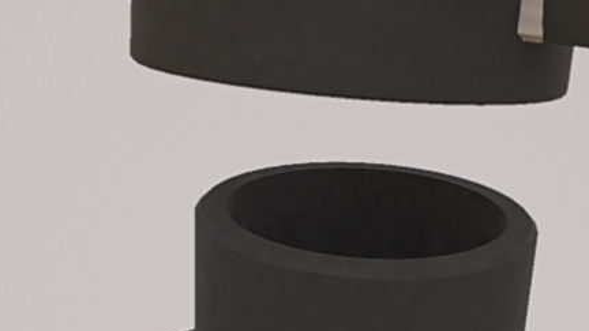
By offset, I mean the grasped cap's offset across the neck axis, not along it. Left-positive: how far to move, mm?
-2.3 mm

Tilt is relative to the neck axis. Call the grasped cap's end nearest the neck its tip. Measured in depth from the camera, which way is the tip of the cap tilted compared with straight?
Toward the camera

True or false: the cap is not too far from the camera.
True

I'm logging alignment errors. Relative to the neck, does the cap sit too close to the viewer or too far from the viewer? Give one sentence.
It sits too close to the viewer.

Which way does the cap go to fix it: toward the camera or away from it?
Away from the camera, 3.5 mm.
